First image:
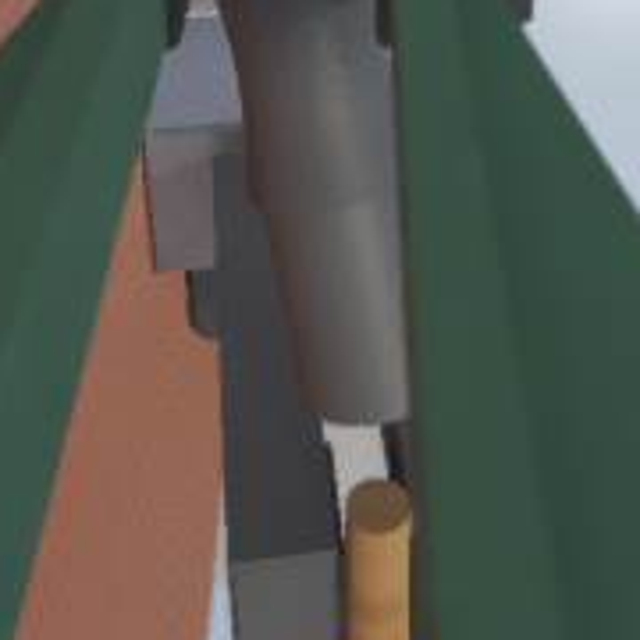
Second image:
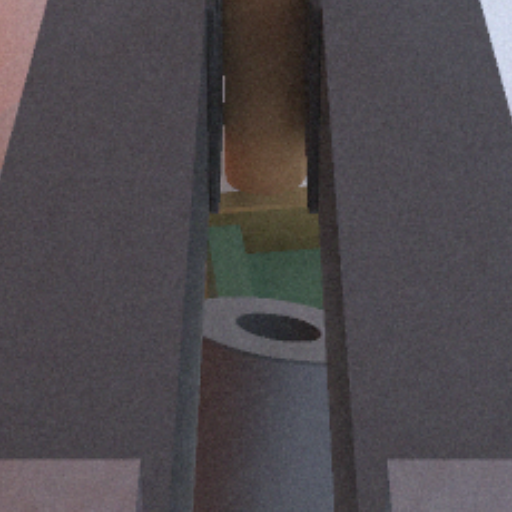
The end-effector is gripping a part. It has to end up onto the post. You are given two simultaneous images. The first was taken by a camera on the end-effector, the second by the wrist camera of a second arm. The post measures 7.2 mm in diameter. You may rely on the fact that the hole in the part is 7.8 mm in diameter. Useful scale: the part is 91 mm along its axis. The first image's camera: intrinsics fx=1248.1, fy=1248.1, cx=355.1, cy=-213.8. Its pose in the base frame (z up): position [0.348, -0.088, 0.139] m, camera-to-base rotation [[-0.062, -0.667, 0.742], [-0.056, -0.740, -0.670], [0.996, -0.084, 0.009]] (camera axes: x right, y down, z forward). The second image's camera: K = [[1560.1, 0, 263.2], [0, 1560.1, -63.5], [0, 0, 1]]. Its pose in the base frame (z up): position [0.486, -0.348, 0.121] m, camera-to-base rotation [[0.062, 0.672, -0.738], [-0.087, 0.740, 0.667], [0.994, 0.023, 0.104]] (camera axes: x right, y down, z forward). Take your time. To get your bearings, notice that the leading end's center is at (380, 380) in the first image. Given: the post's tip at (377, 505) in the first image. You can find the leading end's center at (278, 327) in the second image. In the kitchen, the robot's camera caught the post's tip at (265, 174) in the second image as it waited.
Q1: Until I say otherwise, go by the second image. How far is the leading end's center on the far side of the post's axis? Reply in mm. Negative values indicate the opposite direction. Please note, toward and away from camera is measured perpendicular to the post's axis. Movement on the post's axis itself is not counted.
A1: -4.9
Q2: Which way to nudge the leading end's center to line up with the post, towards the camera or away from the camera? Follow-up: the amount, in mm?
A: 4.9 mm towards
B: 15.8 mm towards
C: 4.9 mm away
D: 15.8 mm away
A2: C
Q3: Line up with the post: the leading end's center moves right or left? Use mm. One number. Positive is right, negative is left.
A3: -1.0
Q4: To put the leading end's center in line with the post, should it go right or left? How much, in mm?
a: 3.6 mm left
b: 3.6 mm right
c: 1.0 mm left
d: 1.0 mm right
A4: c
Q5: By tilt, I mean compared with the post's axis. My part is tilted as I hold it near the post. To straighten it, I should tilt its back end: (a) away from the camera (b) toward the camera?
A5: a
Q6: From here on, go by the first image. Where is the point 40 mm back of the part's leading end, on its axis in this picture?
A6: (306, 31)
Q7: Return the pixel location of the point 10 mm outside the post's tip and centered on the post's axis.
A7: (377, 436)
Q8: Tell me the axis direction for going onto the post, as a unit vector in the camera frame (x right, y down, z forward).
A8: [0.01, 0.94, 0.34]
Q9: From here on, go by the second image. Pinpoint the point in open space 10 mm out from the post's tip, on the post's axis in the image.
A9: (266, 271)
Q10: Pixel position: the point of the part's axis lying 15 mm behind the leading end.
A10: (253, 490)
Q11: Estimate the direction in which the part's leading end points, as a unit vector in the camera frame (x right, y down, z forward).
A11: [0.15, -0.99, -0.05]
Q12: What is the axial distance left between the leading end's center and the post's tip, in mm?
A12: 12.7 mm
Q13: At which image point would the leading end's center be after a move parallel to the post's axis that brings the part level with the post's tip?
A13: (277, 202)
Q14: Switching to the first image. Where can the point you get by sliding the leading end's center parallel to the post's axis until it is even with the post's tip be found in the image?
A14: (380, 466)
